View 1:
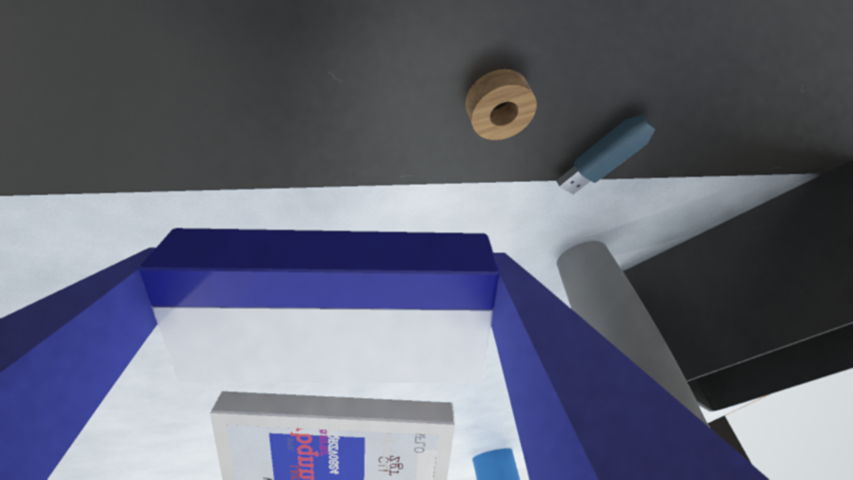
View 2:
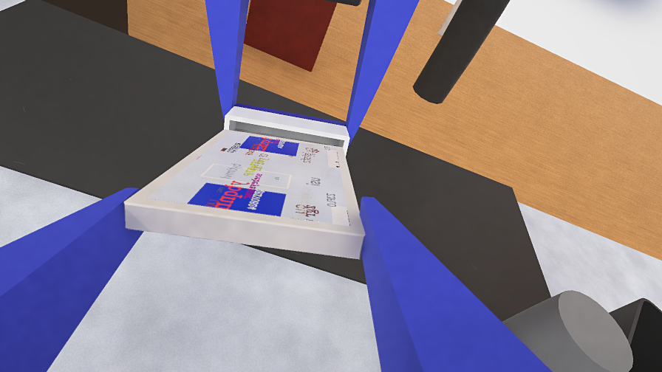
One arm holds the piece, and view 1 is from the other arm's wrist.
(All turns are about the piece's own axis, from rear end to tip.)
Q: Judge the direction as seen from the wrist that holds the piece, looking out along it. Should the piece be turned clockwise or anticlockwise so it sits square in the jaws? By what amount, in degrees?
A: 6° anticlockwise

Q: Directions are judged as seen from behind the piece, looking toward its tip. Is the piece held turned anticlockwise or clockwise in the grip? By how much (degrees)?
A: 6° clockwise

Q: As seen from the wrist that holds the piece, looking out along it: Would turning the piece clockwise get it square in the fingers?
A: no

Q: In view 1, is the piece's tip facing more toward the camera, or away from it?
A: toward
